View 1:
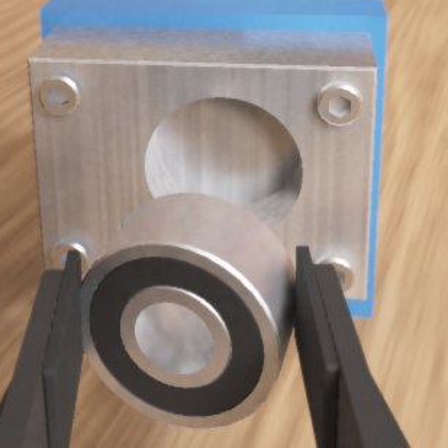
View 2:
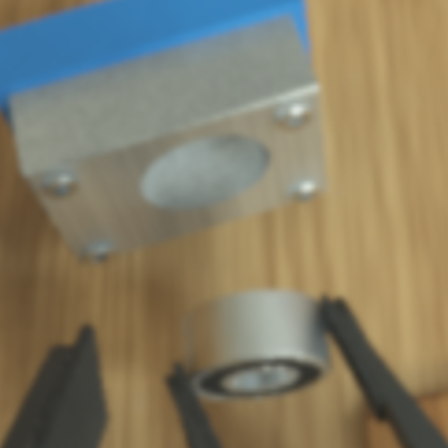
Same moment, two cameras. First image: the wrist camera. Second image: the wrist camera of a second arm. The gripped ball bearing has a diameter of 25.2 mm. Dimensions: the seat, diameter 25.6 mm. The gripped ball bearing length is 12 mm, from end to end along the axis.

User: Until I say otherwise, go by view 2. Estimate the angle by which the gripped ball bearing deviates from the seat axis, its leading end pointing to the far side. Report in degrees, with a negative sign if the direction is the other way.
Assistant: 0
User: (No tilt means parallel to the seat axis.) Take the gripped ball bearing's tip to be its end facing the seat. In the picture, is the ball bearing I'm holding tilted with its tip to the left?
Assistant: No
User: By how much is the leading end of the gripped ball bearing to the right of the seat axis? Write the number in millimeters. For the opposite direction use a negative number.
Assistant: 0.1
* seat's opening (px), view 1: [222, 170]
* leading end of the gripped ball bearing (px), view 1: [201, 281]
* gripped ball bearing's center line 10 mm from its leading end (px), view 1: [178, 329]
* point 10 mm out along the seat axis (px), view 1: [216, 201]
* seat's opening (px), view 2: [206, 174]
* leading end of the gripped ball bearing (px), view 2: [252, 317]
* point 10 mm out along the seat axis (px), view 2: [220, 219]
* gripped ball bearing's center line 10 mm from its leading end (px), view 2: [259, 370]
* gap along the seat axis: 30.6 mm
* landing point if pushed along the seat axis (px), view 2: [207, 174]
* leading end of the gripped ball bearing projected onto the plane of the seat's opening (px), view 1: [223, 170]
